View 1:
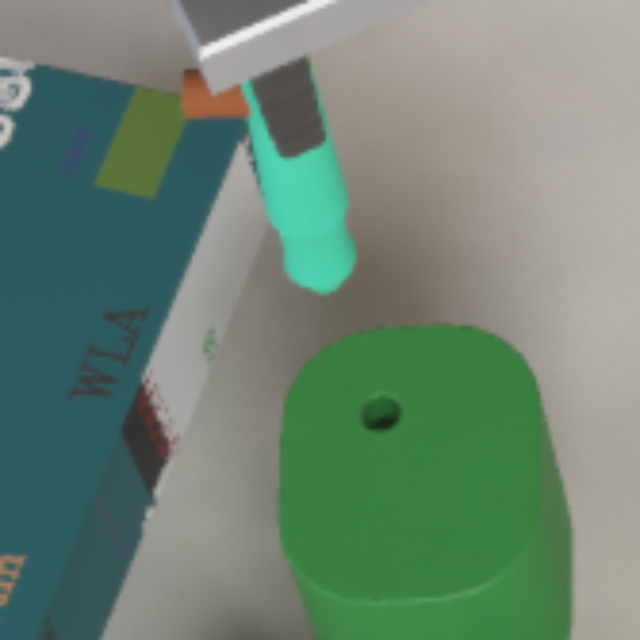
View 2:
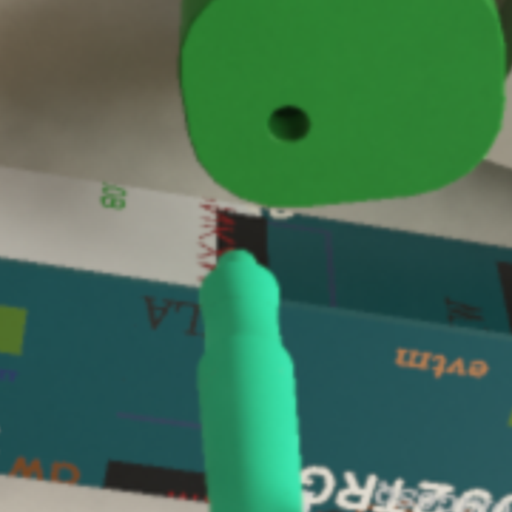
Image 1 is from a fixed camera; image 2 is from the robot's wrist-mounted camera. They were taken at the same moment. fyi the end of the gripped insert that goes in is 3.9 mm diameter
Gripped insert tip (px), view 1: [324, 277]
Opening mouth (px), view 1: [380, 412]
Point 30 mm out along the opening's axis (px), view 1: [337, 280]
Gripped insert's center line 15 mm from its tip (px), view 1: [309, 213]
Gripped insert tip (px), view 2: [236, 265]
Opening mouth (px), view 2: [288, 124]
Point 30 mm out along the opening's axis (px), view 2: [296, 295]
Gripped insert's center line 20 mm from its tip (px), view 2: [246, 387]
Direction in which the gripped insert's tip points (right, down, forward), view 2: [-0.05, -0.58, 0.81]
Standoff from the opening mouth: 20.2 mm
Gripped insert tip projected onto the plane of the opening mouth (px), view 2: [236, 154]
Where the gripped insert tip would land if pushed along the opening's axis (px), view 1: [354, 366]
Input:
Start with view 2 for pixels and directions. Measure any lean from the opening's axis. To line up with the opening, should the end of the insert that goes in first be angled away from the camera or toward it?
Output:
toward
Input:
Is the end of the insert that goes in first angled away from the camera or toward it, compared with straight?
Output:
away
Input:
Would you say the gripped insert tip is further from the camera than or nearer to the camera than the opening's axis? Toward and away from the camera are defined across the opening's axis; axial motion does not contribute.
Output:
Further
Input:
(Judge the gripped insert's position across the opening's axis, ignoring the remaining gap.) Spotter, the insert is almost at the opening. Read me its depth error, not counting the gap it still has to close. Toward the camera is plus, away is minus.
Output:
-3.6 mm
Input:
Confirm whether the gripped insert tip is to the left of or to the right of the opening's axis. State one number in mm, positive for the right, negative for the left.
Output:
-5.6
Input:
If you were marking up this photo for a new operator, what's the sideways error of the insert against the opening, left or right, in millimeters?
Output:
Left, 5.6 mm
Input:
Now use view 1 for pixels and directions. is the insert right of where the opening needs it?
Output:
no
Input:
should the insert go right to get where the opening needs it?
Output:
yes
